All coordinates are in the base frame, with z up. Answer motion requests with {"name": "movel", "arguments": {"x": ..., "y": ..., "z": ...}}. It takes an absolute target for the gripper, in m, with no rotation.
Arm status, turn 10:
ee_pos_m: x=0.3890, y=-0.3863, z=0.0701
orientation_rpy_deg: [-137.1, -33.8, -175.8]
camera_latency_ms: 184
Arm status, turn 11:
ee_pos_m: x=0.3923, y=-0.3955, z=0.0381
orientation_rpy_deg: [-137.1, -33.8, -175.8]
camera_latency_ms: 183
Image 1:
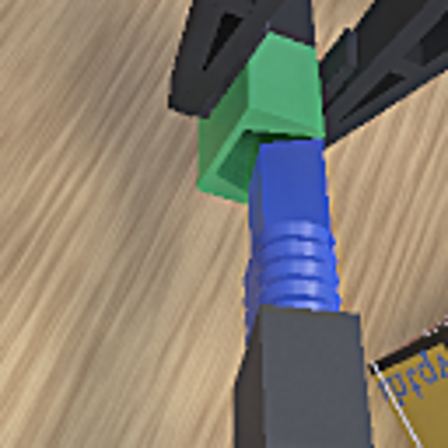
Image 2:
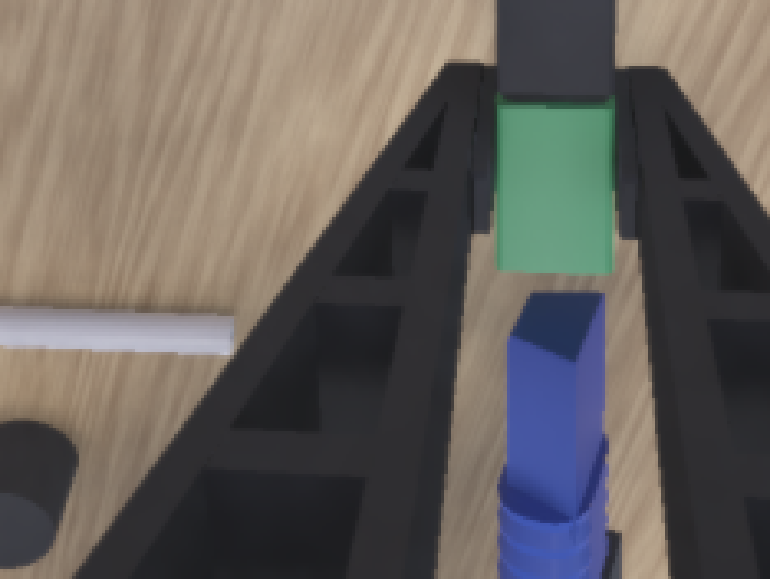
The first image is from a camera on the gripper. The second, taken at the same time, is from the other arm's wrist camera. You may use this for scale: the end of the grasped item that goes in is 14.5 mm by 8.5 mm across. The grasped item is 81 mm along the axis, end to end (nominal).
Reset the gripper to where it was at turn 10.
{"name": "movel", "arguments": {"x": 0.3890, "y": -0.3863, "z": 0.0701}}

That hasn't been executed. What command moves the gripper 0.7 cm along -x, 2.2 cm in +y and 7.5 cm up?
{"name": "movel", "arguments": {"x": 0.3853, "y": -0.3735, "z": 0.1131}}

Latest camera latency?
183 ms
